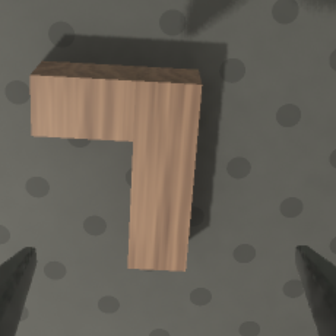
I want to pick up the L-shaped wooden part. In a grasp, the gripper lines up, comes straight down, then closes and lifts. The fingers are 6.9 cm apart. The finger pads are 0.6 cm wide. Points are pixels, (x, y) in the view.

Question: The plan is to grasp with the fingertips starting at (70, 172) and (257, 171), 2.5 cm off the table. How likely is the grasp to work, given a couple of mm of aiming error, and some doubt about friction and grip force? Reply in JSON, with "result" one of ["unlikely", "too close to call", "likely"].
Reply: {"result": "unlikely"}
